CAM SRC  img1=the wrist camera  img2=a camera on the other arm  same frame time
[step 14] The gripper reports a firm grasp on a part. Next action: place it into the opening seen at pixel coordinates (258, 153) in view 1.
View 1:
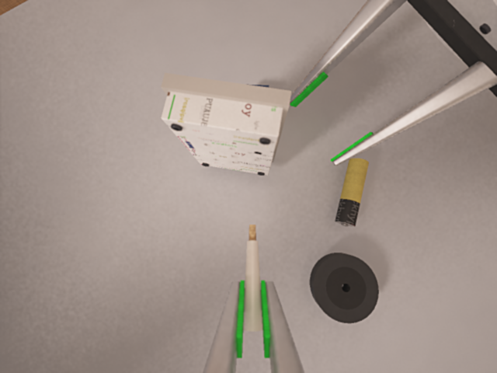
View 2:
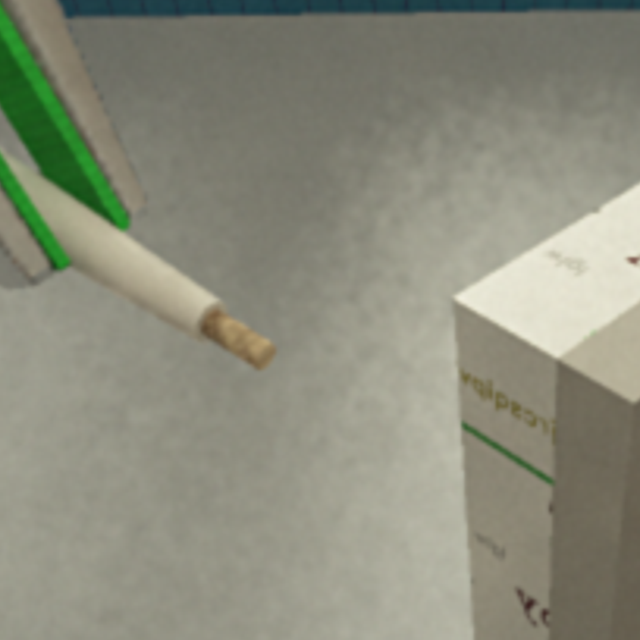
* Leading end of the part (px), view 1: (252, 225)
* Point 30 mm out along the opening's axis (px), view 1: (248, 206)
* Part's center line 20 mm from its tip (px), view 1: (252, 264)
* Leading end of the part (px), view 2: (266, 357)
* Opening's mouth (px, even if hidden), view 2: (521, 472)
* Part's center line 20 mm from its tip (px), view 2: (139, 277)
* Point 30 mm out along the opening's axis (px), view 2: (332, 349)
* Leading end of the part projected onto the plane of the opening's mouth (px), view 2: (498, 515)
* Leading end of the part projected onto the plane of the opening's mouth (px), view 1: (264, 156)

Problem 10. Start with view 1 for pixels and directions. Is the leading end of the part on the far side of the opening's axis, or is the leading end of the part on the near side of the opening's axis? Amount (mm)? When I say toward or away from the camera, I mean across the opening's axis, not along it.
Far side, 3.7 mm

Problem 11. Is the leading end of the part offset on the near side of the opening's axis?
No

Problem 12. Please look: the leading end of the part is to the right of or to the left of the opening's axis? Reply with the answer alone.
Right

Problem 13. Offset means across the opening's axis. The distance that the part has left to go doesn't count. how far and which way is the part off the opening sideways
3.6 mm right

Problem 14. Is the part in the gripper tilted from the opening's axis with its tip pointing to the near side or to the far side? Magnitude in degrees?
Far side, 12 degrees

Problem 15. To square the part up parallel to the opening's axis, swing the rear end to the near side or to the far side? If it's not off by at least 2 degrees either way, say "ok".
Far side

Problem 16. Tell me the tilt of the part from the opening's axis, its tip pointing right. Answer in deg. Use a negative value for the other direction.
-9

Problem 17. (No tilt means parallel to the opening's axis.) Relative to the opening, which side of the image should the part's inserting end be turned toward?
Right
